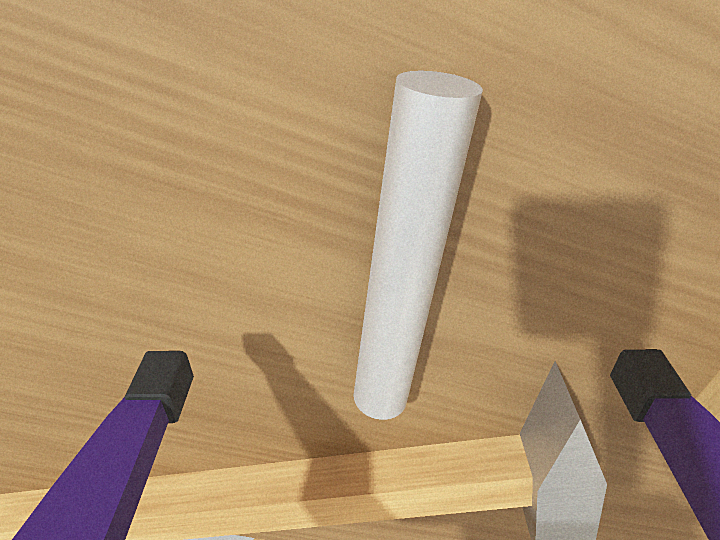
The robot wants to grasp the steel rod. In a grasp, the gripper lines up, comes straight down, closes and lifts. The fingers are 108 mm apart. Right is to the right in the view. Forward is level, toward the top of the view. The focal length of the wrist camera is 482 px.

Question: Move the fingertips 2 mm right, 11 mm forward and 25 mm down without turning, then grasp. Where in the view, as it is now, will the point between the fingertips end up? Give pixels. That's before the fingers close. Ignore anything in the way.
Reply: (403, 269)

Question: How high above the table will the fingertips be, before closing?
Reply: 7 mm

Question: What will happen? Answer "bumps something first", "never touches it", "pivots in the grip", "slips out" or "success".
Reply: success

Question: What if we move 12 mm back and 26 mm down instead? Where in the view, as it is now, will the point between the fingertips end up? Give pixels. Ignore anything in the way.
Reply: (394, 325)

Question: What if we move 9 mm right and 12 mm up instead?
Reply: (443, 403)

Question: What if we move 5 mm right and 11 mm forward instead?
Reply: (427, 332)

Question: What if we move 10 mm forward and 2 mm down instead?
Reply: (403, 330)
